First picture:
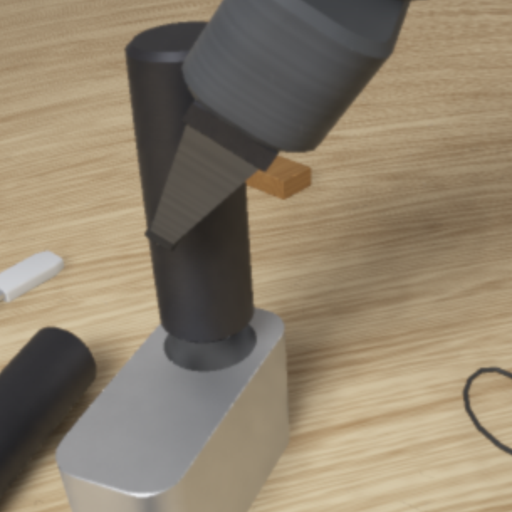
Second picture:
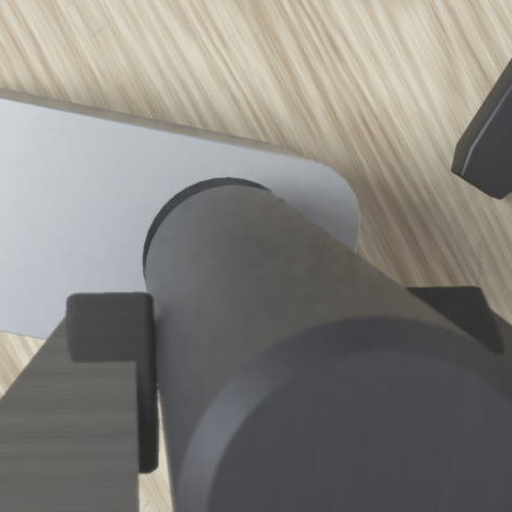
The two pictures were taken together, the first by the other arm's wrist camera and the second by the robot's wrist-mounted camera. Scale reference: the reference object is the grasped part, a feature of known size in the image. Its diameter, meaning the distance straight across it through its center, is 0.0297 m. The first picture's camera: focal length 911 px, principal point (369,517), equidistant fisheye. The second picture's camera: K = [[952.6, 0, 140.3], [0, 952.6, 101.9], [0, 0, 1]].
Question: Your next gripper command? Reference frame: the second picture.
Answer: It's lined up and straight, so slide it straight in.

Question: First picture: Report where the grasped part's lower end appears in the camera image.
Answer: (207,318)

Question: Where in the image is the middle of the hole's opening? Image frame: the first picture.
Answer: (210,341)

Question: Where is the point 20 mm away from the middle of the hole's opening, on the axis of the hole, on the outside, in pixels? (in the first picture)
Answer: (204,290)

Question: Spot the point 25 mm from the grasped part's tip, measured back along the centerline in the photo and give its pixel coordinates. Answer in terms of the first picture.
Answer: (200,251)

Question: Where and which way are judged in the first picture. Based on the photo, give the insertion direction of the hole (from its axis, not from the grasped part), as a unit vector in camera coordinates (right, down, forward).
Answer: [-0.03, 0.66, 0.75]

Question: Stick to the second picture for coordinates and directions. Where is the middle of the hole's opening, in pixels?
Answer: (226,261)

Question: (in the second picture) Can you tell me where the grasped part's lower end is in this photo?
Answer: (232,271)

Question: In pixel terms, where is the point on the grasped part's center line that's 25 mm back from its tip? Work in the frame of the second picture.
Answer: (253,306)

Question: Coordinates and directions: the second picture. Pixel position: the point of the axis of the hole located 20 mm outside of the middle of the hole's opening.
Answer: (240,285)

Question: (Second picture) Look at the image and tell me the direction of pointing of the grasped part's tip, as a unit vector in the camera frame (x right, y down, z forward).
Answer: [-0.02, -0.02, 1.00]

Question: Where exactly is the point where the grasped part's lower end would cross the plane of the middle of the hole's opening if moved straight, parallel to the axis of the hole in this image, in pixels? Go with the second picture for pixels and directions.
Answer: (226,261)

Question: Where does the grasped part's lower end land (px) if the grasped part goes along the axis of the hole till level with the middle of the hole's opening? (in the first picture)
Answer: (210,341)

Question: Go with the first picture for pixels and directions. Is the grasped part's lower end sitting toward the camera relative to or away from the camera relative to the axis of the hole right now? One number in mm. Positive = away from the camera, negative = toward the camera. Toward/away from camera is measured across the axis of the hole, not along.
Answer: 0

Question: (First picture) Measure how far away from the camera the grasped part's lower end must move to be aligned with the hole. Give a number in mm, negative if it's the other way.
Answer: 0
